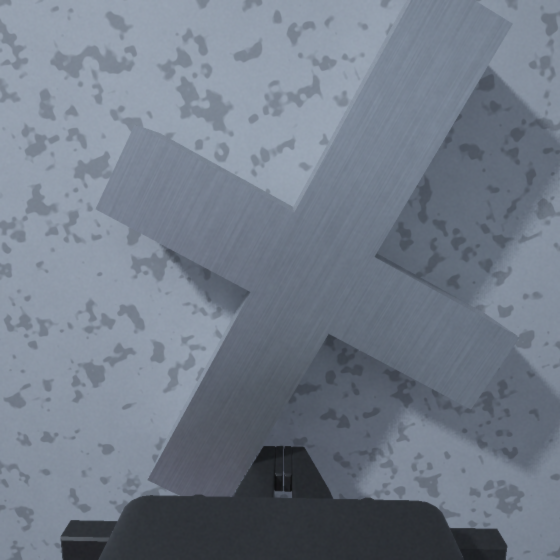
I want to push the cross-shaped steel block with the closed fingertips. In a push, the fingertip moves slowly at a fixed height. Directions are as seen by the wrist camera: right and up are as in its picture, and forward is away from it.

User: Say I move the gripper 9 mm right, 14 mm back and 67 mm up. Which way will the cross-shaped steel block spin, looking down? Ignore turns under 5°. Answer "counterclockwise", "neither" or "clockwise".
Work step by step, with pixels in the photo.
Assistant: The push goes from (283, 453) to (316, 226).
In the photo, it goes mostly up.
The center of mass is at (309, 266).
The push's line passes through the center of mass.
Pushing up, through the center of mass, slides it with almost no turn.
Answer: neither
